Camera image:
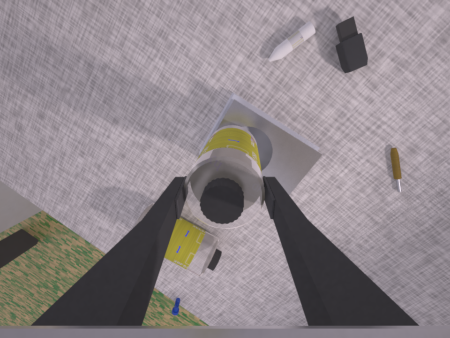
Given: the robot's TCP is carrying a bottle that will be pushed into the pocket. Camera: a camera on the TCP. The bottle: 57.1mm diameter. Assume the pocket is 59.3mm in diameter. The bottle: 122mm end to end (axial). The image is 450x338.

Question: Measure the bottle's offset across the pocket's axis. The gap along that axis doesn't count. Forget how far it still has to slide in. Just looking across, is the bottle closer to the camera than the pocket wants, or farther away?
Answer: closer
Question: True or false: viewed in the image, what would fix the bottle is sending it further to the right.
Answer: True
